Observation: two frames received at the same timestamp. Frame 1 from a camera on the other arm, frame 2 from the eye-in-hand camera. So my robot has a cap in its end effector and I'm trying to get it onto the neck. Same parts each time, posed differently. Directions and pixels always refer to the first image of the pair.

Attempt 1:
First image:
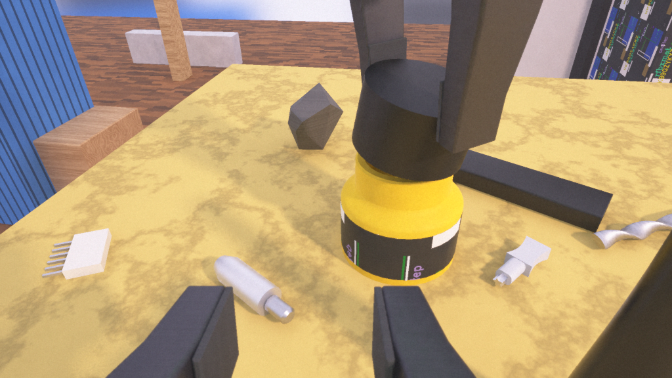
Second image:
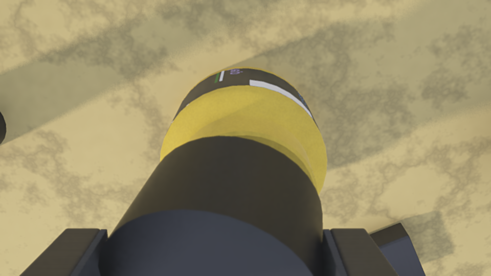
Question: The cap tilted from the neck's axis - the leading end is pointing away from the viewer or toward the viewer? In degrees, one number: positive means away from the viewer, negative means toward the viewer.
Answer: 5
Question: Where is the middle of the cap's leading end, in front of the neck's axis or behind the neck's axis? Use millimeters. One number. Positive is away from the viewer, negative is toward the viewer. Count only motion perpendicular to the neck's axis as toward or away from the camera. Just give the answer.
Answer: -3
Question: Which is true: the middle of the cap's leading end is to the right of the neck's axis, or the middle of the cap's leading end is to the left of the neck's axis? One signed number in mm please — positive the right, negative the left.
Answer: 1
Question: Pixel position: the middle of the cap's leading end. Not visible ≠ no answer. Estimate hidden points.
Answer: [406, 145]
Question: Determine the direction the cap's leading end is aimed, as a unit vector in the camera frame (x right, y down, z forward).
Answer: [-0.15, 0.75, 0.64]
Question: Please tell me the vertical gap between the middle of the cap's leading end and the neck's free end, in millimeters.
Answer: 8

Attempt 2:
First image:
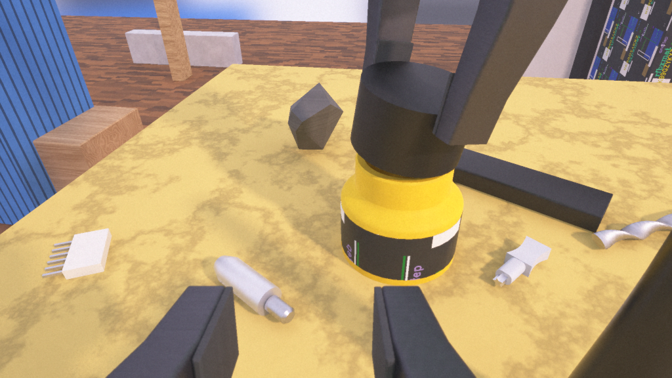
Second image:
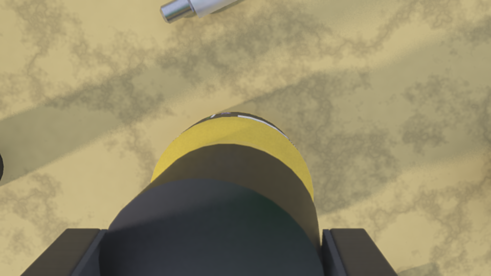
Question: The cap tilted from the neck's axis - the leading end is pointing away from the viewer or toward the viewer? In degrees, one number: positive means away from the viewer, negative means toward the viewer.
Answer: 3
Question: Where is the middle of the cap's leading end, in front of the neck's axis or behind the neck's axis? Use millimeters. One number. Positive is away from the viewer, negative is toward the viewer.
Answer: 1
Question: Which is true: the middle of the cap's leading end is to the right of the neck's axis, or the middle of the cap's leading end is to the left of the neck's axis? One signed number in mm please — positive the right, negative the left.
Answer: 0
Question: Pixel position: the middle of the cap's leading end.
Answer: [404, 145]
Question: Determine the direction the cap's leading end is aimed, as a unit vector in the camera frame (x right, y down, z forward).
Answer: [-0.12, 0.78, 0.62]
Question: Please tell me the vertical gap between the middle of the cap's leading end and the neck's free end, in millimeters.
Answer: 6

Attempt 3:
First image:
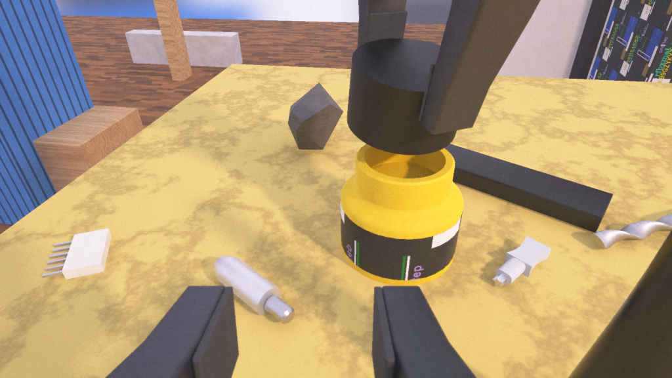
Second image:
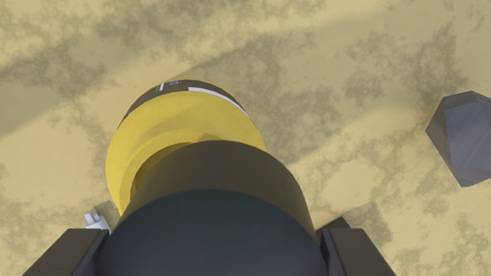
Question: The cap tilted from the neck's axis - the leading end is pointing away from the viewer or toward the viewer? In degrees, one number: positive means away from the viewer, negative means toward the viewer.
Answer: 7
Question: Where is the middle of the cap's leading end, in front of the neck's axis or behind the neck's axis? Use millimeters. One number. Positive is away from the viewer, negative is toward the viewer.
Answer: 8
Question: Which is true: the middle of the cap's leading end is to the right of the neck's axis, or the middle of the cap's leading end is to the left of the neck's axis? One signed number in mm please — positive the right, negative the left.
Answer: -3
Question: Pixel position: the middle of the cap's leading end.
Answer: [400, 122]
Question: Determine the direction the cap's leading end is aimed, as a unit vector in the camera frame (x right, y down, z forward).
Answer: [-0.06, 0.74, 0.67]
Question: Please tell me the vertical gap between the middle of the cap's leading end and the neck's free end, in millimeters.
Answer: 15

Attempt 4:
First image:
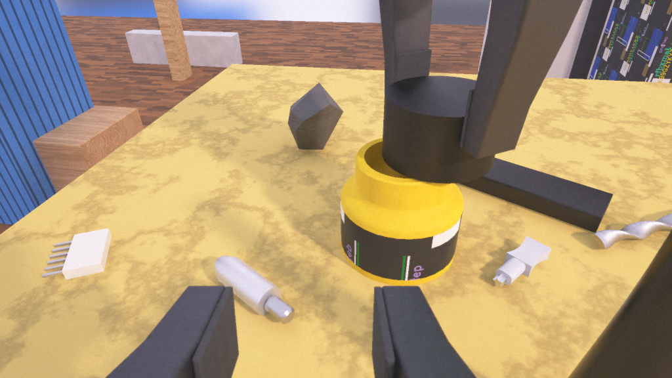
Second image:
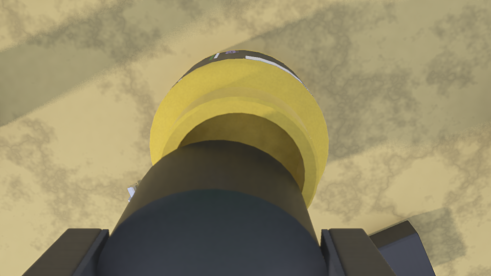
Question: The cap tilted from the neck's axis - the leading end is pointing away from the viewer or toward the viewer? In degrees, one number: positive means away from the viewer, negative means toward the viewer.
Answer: -1
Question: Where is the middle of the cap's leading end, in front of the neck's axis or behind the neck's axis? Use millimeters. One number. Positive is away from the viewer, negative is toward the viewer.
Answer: 4
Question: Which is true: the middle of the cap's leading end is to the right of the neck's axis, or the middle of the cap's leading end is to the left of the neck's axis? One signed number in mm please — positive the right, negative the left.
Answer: 15
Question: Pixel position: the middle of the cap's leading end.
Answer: [436, 155]
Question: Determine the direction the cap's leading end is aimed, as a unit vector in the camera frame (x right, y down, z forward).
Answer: [0.02, 0.84, 0.54]
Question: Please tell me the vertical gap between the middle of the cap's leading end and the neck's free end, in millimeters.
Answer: 1

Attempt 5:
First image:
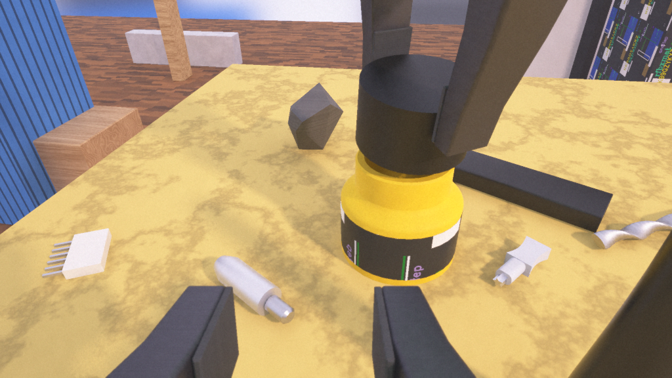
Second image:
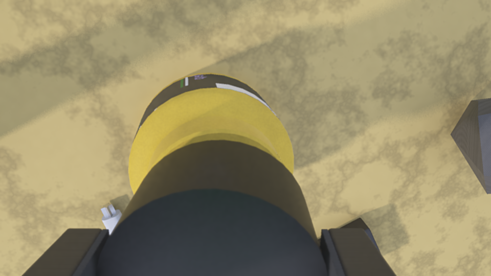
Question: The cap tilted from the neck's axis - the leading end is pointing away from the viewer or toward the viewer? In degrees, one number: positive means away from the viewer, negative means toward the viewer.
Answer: 8
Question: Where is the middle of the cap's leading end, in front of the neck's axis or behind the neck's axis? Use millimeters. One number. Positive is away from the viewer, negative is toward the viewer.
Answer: 1
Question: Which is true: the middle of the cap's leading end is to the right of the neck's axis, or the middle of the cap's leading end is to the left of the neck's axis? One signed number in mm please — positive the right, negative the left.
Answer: 2
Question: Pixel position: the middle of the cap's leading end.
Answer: [410, 140]
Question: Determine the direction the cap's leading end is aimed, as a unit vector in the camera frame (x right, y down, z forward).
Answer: [-0.02, 0.74, 0.67]
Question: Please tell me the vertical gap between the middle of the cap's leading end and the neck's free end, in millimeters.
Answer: 9

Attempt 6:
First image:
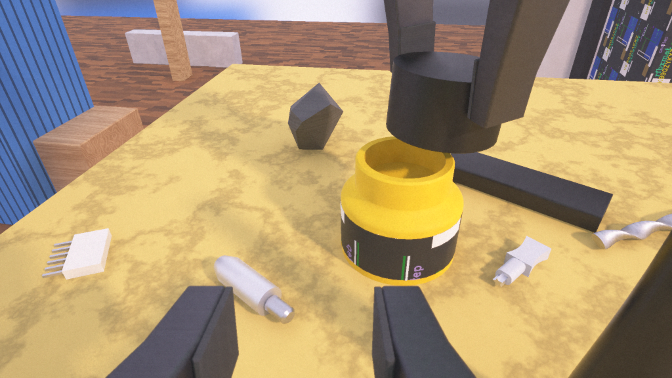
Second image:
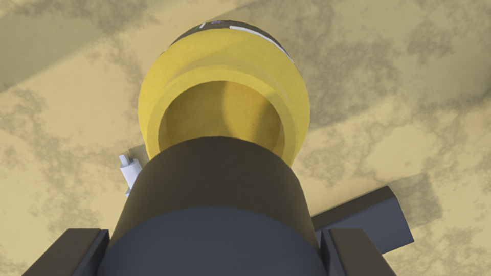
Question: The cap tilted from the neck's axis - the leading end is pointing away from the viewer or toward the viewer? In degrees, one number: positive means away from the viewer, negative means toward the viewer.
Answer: -3
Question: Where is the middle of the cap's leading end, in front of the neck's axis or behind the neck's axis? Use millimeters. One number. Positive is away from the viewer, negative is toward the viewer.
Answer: 10
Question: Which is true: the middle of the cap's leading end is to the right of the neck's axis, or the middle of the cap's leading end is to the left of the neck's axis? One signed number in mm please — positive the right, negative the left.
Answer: 16
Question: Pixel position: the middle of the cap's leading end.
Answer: [440, 129]
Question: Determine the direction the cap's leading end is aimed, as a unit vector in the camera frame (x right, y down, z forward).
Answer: [-0.05, 0.86, 0.51]
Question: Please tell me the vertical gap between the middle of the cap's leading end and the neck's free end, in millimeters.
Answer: 12
